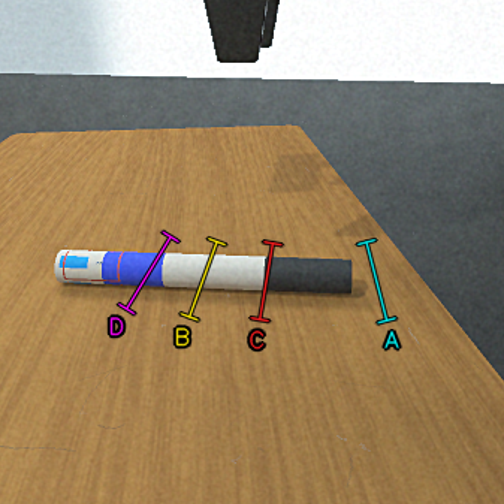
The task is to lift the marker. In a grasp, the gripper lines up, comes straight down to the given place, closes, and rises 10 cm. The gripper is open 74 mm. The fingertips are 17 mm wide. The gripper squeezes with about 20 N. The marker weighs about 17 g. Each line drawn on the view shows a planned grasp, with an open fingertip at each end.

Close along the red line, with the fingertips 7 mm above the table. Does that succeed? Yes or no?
Yes
